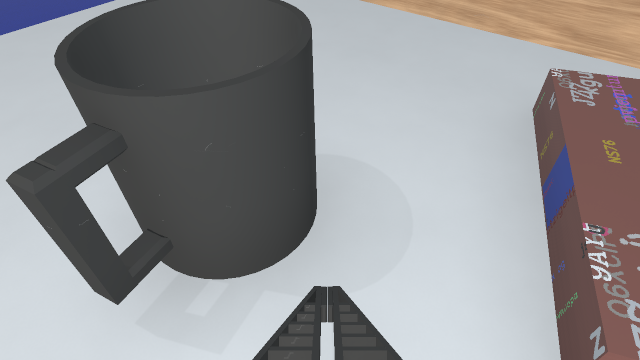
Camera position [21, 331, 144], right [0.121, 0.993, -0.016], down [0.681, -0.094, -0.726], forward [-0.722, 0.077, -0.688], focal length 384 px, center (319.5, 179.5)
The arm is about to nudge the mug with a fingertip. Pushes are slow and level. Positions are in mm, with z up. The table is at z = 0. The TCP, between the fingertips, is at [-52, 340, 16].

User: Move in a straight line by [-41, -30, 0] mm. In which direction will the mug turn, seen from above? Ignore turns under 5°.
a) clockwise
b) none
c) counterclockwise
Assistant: b
